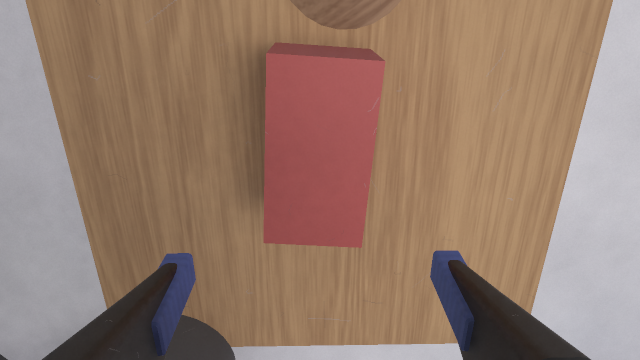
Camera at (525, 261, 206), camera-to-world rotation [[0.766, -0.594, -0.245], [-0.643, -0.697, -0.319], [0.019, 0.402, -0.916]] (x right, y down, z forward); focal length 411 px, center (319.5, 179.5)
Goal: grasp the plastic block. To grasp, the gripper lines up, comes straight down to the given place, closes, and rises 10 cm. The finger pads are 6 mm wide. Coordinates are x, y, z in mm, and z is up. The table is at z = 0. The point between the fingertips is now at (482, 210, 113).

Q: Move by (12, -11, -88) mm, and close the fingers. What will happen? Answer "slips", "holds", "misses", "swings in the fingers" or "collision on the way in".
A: collision on the way in
